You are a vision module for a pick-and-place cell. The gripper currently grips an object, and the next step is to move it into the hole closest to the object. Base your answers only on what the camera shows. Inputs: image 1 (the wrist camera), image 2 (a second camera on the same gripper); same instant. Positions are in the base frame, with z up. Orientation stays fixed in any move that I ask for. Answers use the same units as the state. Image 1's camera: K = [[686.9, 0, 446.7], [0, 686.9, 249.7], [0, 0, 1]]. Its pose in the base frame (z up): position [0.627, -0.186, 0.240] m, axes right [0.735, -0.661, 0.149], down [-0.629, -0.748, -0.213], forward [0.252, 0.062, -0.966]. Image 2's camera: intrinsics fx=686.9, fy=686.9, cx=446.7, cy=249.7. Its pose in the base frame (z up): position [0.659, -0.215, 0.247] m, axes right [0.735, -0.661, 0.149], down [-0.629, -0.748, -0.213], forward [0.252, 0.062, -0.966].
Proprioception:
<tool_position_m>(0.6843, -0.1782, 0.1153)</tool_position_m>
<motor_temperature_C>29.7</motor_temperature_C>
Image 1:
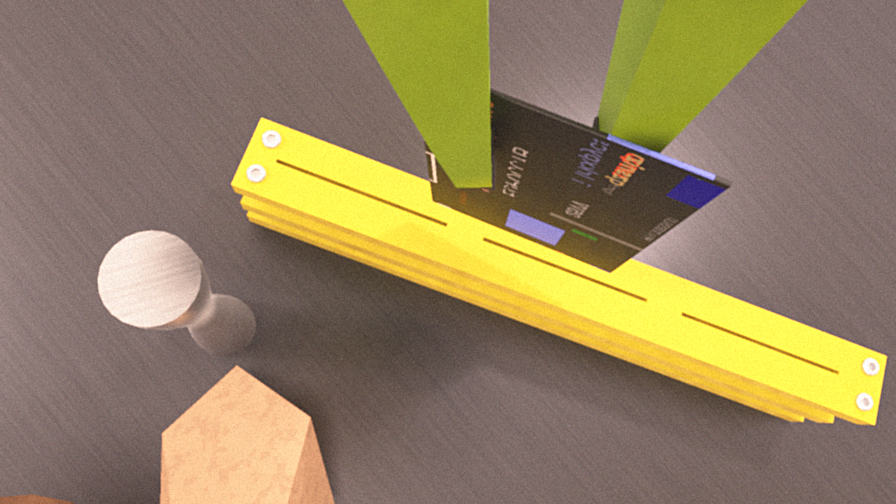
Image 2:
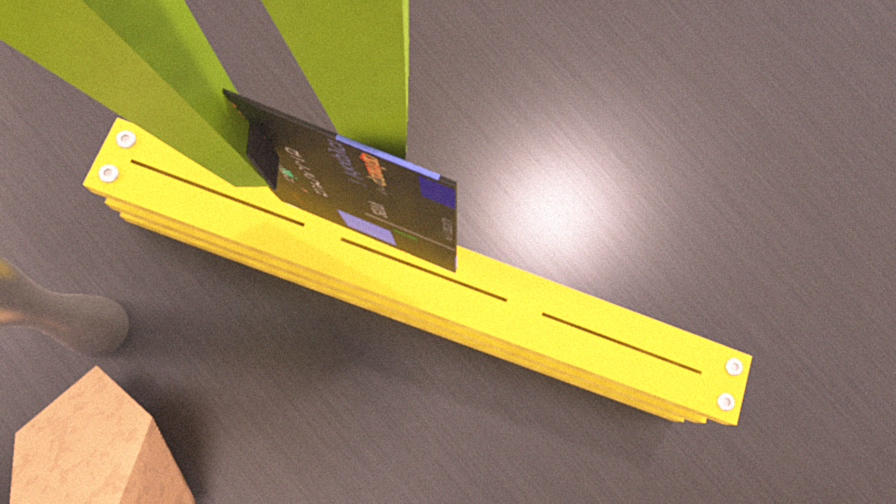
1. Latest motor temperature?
29.7 C

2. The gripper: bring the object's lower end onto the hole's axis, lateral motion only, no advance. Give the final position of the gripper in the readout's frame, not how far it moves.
(0.6933, -0.1950, 0.1153)
